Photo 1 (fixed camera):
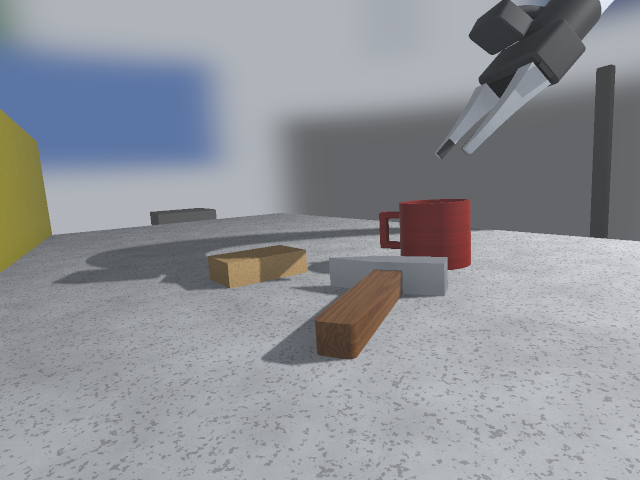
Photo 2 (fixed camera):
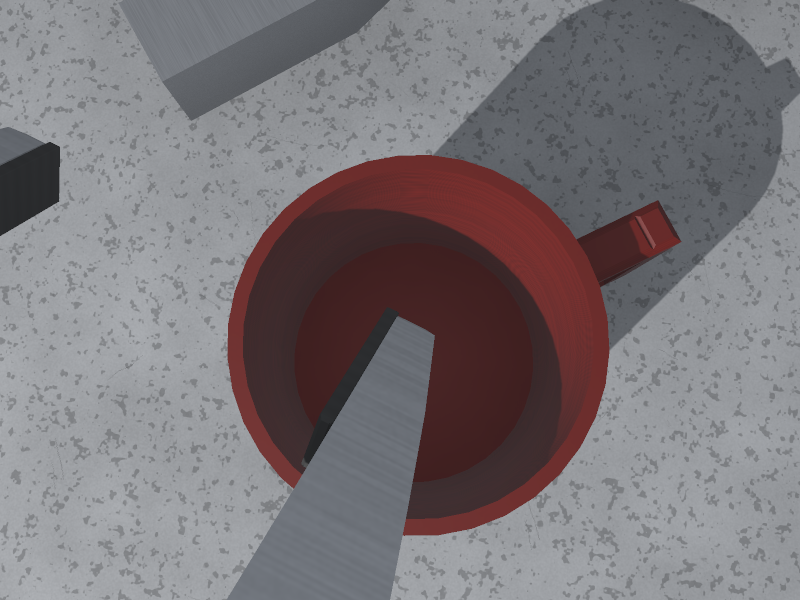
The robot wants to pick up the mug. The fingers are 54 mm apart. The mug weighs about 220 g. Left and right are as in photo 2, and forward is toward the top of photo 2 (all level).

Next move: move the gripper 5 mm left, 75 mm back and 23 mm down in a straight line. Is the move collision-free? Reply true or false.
true
